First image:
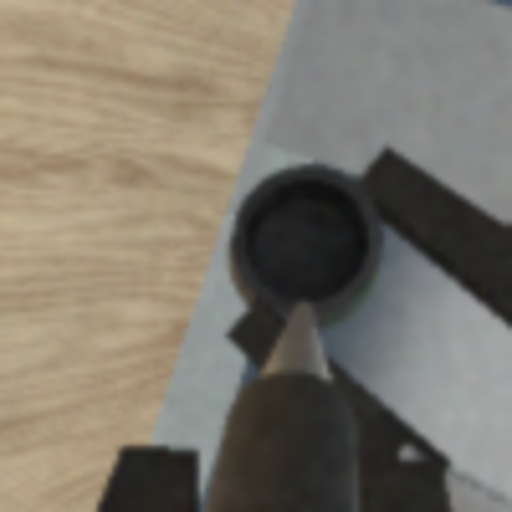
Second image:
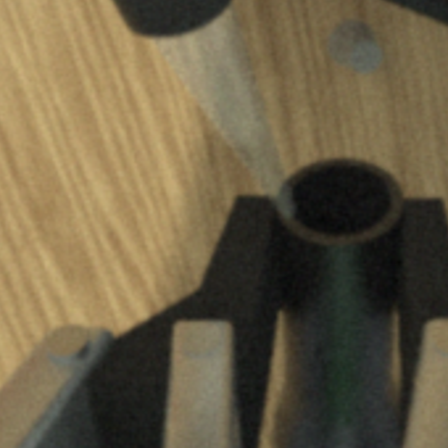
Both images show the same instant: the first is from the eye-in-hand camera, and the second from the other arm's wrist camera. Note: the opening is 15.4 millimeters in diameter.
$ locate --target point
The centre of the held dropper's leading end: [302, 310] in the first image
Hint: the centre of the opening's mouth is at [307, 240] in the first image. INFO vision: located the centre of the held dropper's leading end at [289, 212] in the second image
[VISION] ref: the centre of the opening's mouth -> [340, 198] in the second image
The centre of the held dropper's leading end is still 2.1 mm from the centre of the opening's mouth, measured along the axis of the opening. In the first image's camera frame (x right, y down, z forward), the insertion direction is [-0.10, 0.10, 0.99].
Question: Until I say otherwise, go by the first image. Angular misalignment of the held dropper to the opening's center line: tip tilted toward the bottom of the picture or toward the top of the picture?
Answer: Up
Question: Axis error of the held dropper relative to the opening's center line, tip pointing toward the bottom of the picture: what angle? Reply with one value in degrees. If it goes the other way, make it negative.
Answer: -17
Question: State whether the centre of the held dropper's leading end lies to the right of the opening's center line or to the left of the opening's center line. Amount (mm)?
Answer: Left, 0.5 mm
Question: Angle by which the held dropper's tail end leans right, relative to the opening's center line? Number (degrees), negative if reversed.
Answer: -2
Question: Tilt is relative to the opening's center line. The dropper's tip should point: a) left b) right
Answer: a
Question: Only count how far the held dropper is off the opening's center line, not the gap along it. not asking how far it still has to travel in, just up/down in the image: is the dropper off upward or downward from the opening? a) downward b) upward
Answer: a
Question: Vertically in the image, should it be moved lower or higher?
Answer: Higher
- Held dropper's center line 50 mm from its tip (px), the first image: [286, 474]
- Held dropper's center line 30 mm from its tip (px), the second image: [213, 62]
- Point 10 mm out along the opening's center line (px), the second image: [340, 146]
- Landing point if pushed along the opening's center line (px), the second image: [289, 223]
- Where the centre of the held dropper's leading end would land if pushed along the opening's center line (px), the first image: [302, 310]
